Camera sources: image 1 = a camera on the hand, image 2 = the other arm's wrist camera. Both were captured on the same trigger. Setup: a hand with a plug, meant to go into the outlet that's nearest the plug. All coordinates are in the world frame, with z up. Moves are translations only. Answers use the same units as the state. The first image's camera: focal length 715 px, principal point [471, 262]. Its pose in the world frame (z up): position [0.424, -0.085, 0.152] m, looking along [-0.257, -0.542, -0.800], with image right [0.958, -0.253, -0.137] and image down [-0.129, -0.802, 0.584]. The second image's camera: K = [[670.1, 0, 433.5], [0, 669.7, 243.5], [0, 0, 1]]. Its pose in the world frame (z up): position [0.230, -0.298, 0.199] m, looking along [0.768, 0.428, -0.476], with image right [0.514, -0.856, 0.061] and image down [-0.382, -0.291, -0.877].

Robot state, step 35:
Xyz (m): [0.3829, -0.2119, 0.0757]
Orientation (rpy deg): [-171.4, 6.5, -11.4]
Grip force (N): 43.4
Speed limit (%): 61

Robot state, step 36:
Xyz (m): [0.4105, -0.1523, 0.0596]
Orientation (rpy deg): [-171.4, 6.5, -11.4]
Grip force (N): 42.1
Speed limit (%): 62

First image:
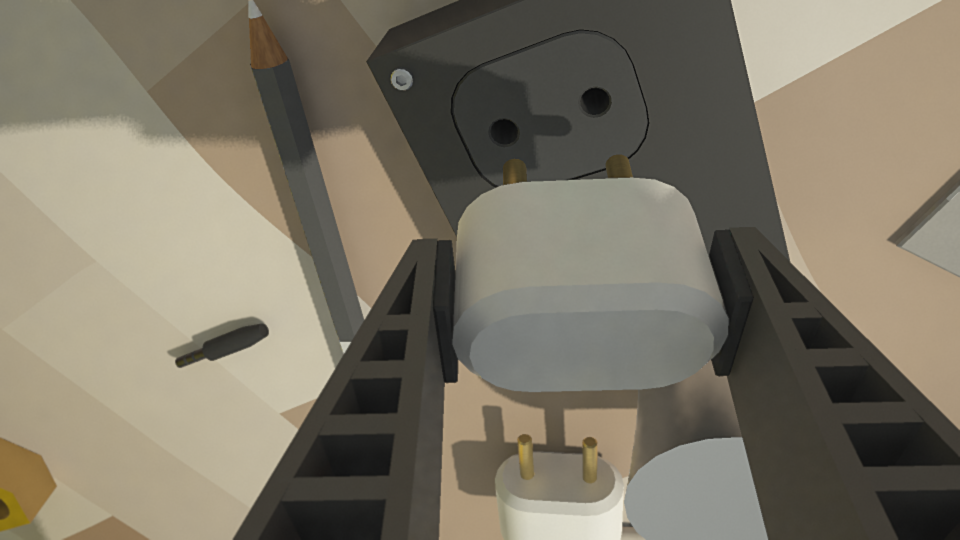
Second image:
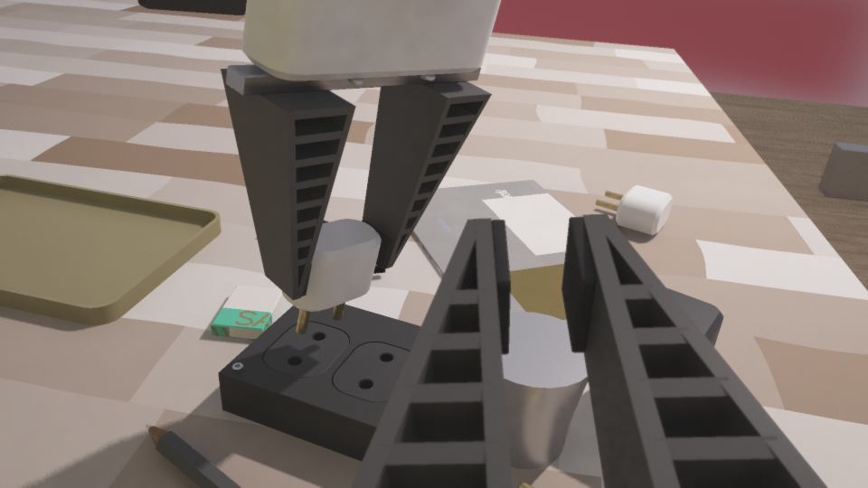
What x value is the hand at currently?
0.4105 m
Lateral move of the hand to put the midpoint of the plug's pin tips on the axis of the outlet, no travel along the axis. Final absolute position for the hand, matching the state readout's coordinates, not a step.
[0.4075, -0.1478, 0.0596]
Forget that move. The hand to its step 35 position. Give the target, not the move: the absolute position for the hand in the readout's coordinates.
[0.3829, -0.2119, 0.0757]
